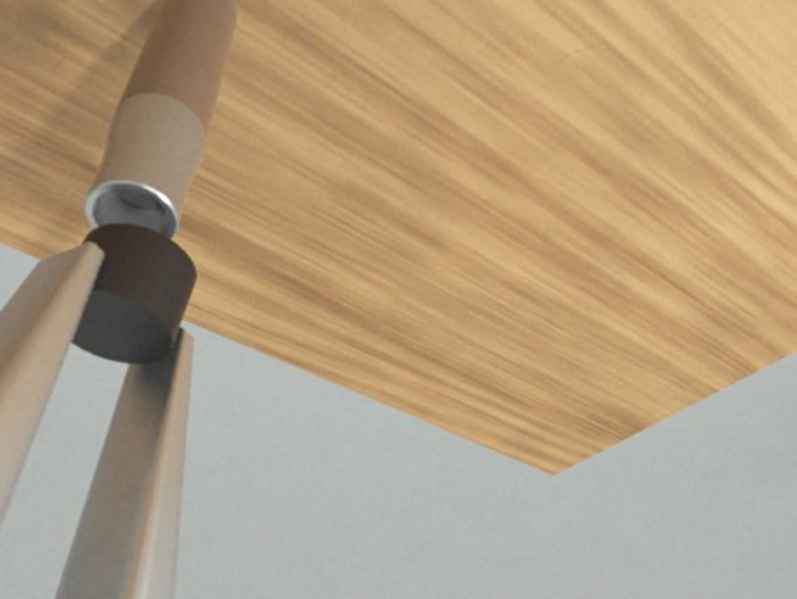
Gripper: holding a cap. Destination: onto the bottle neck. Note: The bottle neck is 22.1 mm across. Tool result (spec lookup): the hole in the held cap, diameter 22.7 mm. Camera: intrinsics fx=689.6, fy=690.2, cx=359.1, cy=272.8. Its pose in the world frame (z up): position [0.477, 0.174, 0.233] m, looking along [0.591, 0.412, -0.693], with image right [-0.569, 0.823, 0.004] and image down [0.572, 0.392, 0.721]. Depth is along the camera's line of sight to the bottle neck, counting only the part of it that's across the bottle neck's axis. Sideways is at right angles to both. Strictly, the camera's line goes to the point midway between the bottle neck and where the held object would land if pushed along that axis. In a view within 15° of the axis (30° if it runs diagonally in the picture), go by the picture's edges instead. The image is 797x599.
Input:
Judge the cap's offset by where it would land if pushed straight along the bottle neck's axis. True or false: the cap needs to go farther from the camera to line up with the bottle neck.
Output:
False
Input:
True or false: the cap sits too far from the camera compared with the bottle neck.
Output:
True
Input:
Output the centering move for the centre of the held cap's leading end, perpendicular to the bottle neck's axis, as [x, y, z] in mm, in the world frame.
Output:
[-3.2, -5.8, 0.0]
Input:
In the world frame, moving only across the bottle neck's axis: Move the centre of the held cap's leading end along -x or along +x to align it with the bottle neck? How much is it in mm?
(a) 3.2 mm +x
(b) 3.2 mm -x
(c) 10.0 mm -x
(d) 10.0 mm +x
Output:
b
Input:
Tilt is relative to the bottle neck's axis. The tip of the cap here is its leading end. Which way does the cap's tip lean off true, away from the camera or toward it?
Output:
Toward
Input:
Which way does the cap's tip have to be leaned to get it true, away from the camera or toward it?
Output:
Away
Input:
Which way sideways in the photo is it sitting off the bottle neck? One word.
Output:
right
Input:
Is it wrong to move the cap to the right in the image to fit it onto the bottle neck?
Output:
Yes
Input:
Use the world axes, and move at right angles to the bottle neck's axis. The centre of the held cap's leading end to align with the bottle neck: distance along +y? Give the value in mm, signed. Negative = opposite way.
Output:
-5.8
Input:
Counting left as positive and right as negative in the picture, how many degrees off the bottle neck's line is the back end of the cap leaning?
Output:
5°
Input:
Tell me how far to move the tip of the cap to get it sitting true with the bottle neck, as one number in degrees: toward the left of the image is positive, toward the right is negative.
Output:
5°
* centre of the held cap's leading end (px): x=140, y=262
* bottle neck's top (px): x=131, y=217
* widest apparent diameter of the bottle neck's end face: 93 px
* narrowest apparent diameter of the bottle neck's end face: 63 px
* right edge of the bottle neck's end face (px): x=174, y=231
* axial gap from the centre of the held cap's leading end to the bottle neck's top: 9.4 mm
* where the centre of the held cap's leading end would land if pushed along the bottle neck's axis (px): x=148, y=235
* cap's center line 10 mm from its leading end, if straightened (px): x=131, y=294
